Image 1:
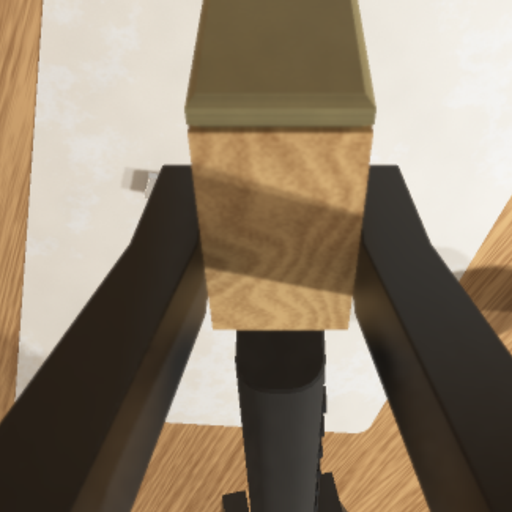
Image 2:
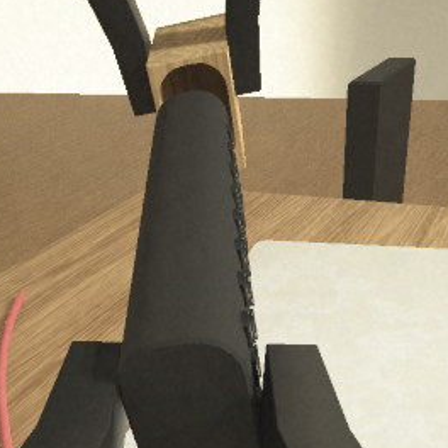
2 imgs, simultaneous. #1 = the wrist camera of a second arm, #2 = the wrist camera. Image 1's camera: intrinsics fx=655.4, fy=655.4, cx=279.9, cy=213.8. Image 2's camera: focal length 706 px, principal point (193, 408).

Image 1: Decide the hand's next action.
It's lined up and straight, so slide it straight in.
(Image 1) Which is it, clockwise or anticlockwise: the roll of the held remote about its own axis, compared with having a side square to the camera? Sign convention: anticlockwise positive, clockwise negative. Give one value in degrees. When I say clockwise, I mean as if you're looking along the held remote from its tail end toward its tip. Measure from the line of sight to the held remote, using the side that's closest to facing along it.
1
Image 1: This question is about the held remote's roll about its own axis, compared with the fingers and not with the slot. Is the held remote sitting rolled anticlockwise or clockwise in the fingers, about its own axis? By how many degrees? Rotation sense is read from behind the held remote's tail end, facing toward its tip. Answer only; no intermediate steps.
12° anticlockwise
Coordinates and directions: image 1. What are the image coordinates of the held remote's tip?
(280, 329)
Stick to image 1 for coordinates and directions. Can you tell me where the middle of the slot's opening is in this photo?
(280, 256)
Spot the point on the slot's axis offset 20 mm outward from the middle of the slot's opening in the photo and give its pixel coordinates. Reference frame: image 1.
(280, 317)
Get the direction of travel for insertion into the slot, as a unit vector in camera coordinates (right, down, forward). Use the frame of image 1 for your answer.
[0.00, -0.70, -0.71]
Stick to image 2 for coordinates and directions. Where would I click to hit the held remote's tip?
(197, 149)
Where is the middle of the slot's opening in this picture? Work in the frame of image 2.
(198, 119)
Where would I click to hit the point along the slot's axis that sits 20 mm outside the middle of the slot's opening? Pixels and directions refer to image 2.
(197, 143)
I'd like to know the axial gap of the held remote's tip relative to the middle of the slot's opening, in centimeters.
2.42
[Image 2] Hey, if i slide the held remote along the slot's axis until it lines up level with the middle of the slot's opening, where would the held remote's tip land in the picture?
(198, 119)
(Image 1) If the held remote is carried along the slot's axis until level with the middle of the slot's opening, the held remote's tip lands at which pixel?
(280, 256)
